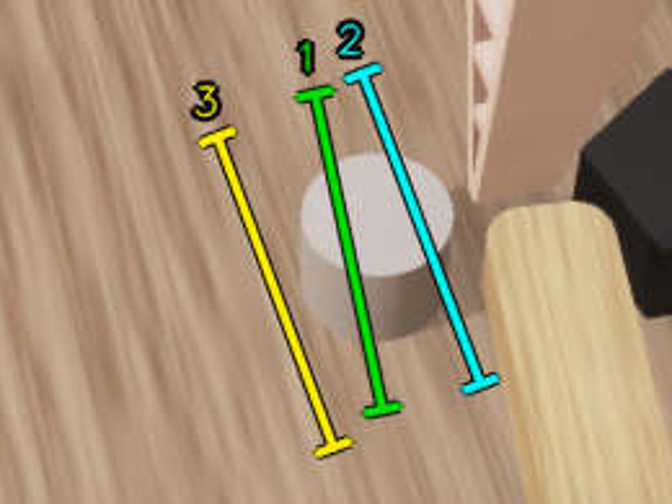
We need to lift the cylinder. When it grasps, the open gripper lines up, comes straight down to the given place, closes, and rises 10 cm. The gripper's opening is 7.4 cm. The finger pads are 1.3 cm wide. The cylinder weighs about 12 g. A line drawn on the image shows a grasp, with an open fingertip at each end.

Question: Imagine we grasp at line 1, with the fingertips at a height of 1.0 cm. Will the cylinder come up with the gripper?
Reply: Yes
